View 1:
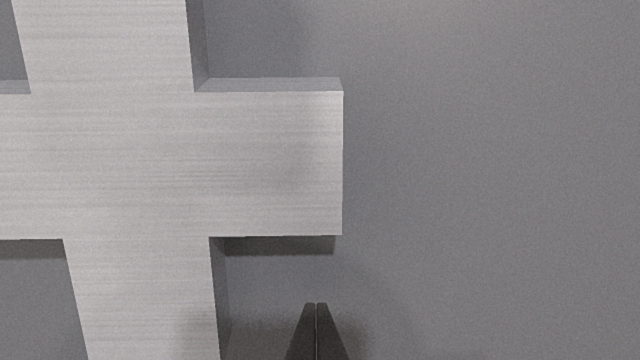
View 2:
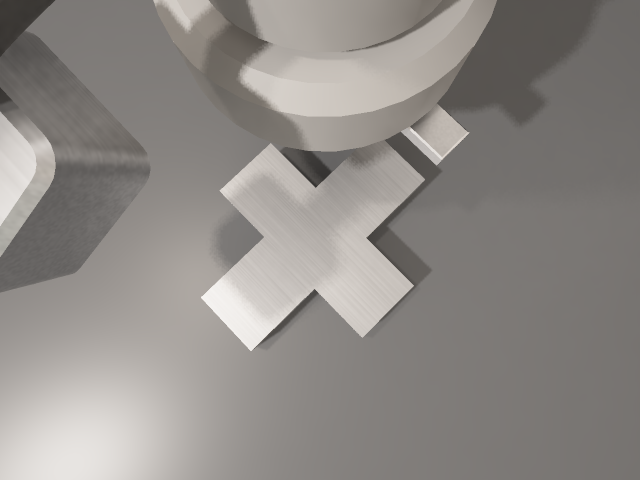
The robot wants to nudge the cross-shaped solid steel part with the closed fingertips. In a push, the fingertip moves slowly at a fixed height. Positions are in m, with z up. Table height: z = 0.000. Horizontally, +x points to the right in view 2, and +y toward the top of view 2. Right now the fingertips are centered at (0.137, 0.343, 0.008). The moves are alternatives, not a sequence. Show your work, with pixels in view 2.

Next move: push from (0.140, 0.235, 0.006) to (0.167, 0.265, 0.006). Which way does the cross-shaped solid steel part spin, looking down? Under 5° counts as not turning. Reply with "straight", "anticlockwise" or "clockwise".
Center of mass: (315, 239)
Path: (331, 372) to (396, 298)
Looking along the push, its line passes 0.041 m right of the center of mass.
Pushing on the right turns it counterclockwise.
Answer: anticlockwise

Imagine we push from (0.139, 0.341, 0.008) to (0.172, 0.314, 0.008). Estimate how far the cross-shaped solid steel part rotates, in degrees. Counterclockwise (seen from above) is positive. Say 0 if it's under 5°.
Center of mass: (315, 239)
Path: (329, 122) to (405, 183)
Looking along the push, its line passes 0.043 m left of the center of mass.
Pushing on the left turns it clockwise.
Answer: -25

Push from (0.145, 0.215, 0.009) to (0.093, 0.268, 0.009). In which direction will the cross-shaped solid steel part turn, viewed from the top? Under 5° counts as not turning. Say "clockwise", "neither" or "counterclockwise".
Center of mass: (315, 239)
Path: (343, 425) to (218, 292)
Looking along the push, its line passes 0.044 m left of the center of mass.
Pushing on the left turns it clockwise.
Answer: clockwise
